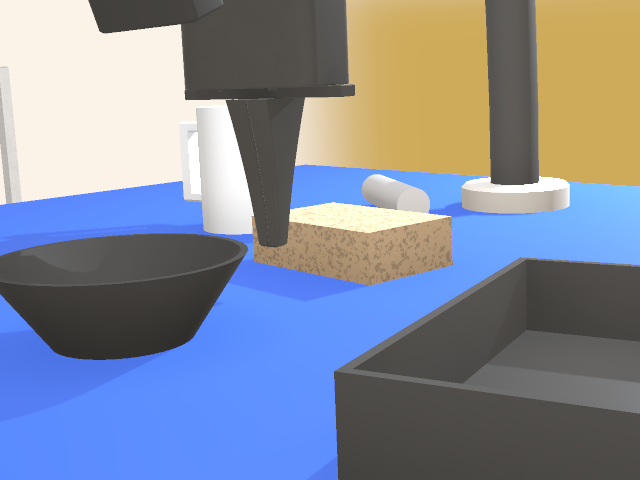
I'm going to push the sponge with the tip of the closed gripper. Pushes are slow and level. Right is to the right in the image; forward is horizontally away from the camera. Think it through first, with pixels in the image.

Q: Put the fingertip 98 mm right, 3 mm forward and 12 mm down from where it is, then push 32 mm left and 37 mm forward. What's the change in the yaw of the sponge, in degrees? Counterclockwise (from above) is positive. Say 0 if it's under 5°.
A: Center of mass: (349, 239)
Path: (448, 259) to (386, 249)
The line of the push goes through the center of mass.
That leaves almost no lever to turn it.
Answer: 0
